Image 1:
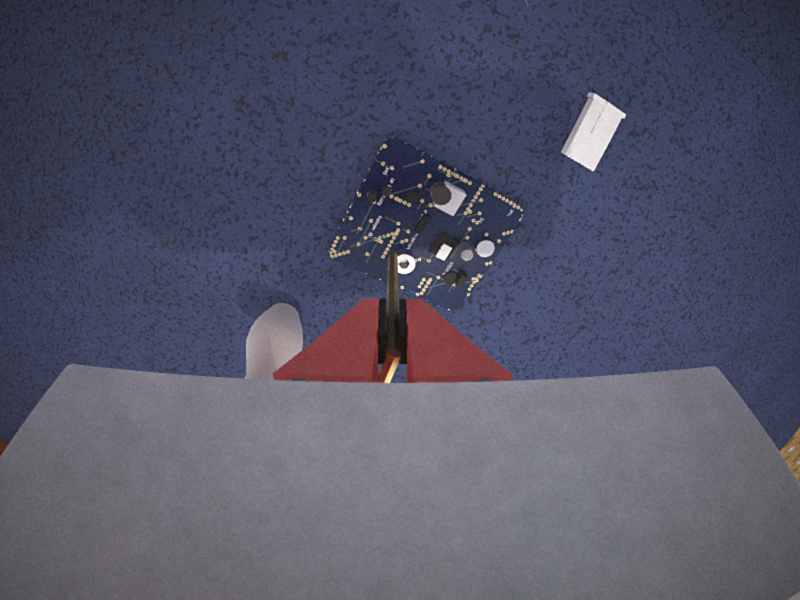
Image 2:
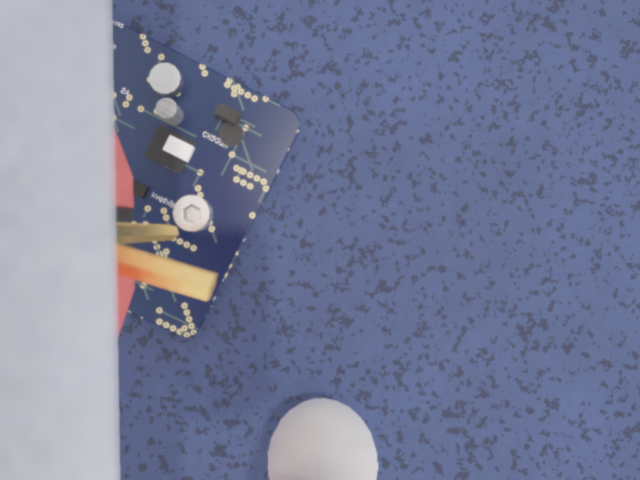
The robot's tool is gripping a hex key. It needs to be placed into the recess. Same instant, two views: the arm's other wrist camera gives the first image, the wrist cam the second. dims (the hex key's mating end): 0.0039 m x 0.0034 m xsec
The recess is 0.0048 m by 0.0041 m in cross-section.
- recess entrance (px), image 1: (404, 264)
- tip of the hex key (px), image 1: (392, 255)
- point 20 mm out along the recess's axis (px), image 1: (406, 289)
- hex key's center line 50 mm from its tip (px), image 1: (392, 327)
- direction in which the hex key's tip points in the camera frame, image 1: [-0.01, -0.51, 0.86]
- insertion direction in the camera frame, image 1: [-0.02, -0.53, 0.85]
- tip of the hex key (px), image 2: (171, 232)
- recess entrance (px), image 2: (191, 213)
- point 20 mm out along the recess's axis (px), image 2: (171, 208)
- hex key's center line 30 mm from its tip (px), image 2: (129, 232)
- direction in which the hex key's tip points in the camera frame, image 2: [-0.02, -0.02, 1.00]
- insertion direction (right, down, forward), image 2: [-0.04, 0.00, 1.00]
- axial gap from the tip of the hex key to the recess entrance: 1.4 mm
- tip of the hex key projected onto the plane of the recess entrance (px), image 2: (172, 232)
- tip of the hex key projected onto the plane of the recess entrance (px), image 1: (392, 254)
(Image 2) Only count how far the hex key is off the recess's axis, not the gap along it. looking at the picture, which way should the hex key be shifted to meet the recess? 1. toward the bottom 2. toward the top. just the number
2
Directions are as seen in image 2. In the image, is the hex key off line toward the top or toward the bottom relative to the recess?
Toward the bottom
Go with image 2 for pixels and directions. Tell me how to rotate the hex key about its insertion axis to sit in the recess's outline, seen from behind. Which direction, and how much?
Clockwise, 10 degrees
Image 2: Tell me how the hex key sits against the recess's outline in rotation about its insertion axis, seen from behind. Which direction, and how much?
Counterclockwise, 10 degrees
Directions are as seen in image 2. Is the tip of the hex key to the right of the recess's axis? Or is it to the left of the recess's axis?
left
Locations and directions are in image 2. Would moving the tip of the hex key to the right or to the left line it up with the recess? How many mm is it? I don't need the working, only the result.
right, 4.5 mm
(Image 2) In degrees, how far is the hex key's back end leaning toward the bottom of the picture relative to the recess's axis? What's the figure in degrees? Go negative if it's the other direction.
1
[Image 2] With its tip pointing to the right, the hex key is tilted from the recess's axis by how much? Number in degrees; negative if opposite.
1
